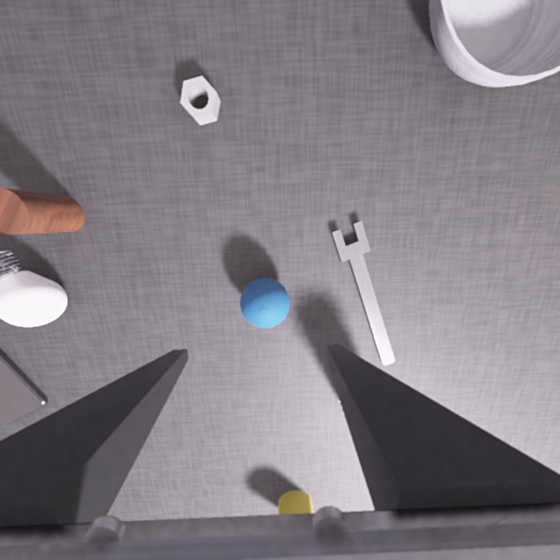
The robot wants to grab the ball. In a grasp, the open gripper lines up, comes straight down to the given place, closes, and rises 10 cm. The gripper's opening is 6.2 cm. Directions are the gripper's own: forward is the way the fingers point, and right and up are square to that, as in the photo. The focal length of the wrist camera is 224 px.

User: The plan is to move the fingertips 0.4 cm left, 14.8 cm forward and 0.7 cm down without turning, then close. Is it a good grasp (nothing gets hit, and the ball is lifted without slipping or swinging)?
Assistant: No.

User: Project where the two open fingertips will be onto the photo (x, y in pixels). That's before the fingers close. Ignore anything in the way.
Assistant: (236, 282) and (292, 280)

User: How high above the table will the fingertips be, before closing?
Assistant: 3.9 cm

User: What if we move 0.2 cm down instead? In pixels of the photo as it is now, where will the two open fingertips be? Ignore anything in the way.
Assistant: (188, 358) and (324, 353)

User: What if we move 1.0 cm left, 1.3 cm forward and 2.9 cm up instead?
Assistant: (170, 284) and (300, 281)
